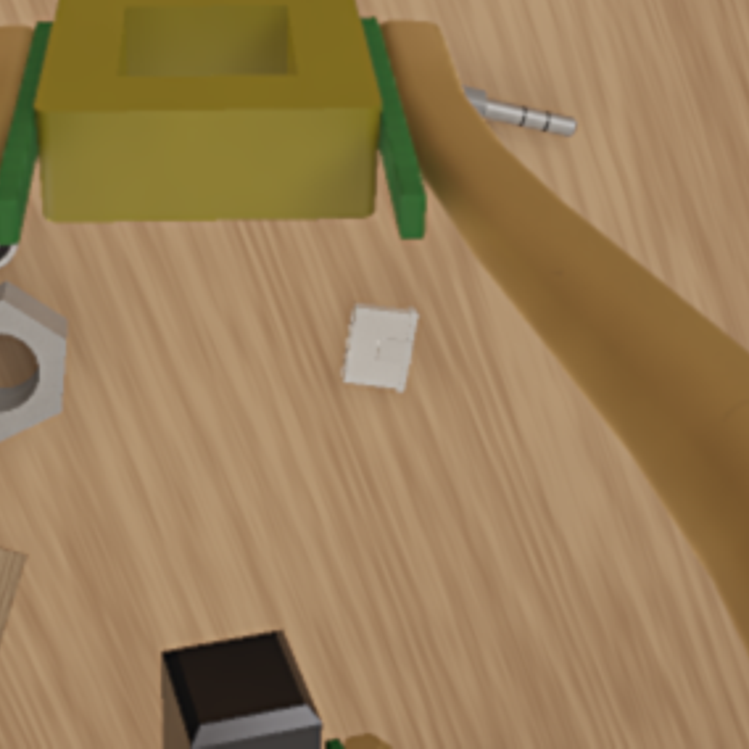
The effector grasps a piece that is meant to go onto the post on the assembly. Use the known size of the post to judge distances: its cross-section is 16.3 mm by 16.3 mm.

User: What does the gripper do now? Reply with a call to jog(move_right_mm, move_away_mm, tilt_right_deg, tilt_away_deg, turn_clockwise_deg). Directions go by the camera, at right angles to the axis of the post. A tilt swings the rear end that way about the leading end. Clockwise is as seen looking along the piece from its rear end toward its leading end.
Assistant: jog(4.1, -2.6, 1, 4, -14)
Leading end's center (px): x=208, y=143
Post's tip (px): x=239, y=676
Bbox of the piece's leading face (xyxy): [41, 75, 377, 224]
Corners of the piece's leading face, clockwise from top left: x=68, y=79, x=346, y=75, x=377, y=220, x=41, y=224
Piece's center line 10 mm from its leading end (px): x=207, y=57
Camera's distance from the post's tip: 19.2 cm
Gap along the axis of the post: 70.7 mm
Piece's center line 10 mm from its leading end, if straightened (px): x=208, y=55
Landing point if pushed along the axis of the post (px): x=206, y=660
